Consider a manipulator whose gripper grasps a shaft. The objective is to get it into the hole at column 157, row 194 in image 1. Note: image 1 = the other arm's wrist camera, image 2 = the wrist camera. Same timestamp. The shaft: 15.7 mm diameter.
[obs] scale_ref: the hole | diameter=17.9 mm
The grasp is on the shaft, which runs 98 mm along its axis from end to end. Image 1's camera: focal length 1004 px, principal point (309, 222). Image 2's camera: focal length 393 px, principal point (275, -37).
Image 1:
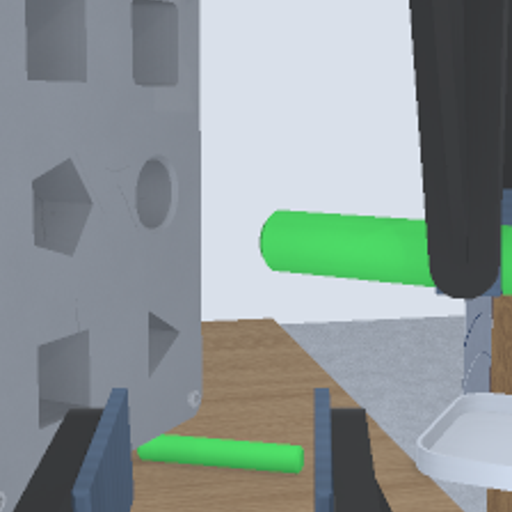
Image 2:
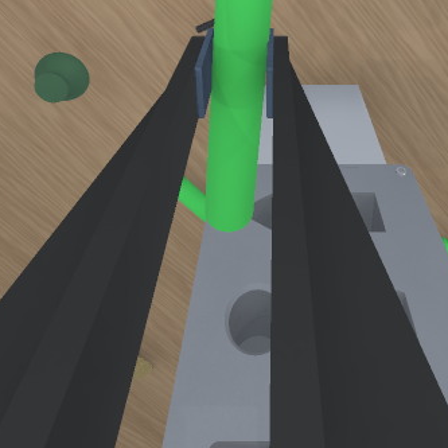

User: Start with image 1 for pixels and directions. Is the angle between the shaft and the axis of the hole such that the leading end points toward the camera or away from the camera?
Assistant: away
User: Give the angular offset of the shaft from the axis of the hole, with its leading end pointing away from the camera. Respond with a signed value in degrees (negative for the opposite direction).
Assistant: 5
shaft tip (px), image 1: (271, 239)
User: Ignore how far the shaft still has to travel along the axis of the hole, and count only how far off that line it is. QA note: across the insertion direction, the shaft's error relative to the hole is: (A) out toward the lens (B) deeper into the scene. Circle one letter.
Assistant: B
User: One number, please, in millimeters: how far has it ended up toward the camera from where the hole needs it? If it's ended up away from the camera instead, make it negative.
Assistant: -10.7 mm
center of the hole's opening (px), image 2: (256, 316)
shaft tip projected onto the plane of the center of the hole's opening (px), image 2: (231, 279)
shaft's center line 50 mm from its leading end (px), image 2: (238, 79)
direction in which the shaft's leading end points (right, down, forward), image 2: [-0.09, 0.96, 0.26]
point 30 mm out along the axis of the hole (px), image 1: (261, 199)
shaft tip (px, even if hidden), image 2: (228, 214)
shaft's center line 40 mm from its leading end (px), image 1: (415, 252)
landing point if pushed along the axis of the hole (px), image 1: (176, 233)
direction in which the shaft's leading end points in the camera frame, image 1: [-0.87, -0.06, 0.48]
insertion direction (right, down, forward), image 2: [0.00, 0.96, 0.27]
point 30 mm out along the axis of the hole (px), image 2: (255, 243)
